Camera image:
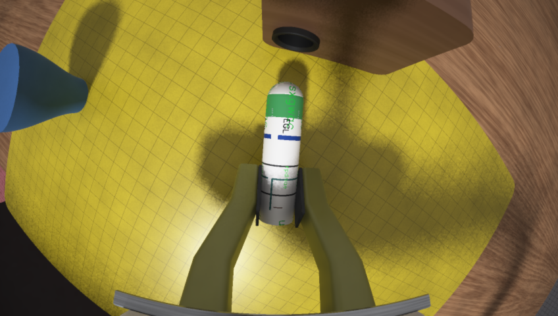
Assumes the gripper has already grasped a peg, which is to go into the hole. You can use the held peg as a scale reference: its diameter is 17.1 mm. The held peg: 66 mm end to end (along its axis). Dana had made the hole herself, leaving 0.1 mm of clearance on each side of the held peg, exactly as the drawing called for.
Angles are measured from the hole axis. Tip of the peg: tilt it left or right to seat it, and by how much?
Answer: Right by 8°
